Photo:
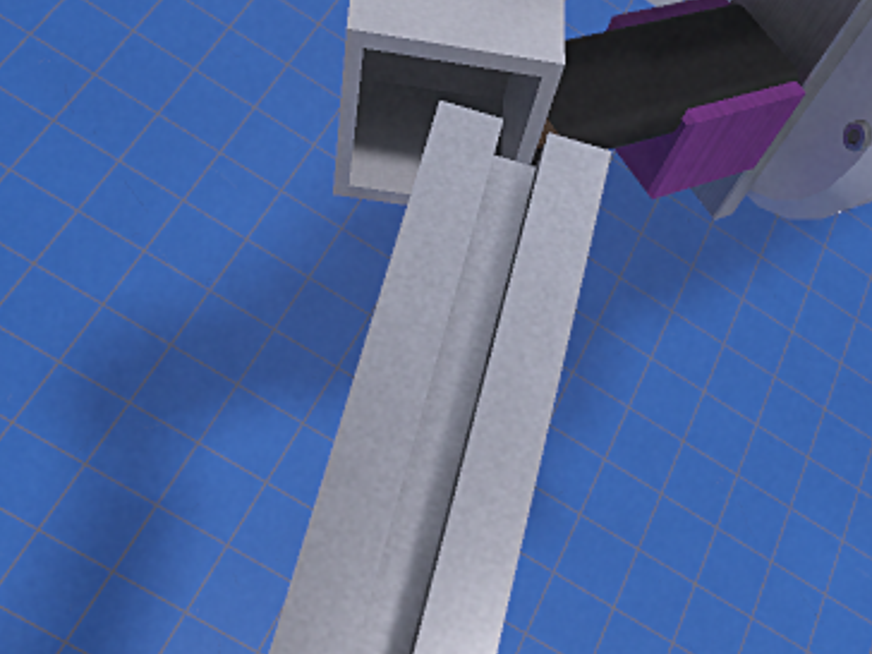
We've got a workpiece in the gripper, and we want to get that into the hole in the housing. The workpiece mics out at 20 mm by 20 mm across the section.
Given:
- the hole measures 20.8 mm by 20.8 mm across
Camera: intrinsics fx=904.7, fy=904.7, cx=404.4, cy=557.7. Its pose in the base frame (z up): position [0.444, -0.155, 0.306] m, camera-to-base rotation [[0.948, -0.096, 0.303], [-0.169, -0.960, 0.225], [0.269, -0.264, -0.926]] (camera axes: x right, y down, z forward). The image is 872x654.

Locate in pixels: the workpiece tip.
[506, 186]
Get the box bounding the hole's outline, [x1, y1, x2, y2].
[349, 47, 542, 207]
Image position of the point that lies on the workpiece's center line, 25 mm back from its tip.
[459, 361]
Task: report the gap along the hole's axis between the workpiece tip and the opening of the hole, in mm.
7.4
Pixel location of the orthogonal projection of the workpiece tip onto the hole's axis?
[435, 180]
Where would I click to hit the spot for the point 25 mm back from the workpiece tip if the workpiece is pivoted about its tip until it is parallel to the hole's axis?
[503, 358]
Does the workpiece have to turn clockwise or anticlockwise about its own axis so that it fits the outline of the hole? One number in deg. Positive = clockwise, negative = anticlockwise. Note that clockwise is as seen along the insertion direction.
1
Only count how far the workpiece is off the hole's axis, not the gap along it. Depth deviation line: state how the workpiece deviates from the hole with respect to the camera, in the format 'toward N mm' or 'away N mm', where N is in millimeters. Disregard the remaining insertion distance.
away 0.8 mm
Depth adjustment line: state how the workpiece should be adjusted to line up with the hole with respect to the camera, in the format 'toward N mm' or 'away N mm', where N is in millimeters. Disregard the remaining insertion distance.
toward 0.8 mm
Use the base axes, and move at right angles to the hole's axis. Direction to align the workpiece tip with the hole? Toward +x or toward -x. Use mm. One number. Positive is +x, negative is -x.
-8.2
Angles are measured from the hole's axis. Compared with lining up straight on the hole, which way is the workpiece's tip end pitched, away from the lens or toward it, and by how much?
Toward the lens, 4°
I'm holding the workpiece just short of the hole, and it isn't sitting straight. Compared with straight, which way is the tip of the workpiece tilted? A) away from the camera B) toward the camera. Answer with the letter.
B
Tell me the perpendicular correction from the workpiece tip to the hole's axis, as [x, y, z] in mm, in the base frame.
[-8.2, 2.0, -1.9]
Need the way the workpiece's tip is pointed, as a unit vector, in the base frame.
[0.42, 0.91, 0.03]
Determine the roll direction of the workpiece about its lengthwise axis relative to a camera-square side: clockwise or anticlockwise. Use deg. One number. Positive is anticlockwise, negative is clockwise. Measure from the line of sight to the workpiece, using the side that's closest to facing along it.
-2
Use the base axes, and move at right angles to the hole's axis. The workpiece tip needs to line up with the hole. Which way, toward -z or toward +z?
-z
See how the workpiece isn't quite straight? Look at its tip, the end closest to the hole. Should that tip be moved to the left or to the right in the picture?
Left
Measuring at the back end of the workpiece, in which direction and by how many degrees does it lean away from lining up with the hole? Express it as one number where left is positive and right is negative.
+11°
